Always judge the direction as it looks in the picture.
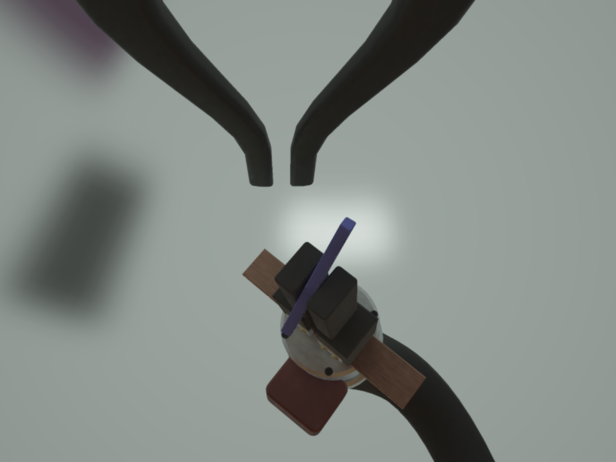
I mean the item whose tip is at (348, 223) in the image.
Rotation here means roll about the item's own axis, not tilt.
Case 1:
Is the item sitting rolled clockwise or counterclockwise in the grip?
counterclockwise

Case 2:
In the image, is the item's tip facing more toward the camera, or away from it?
toward
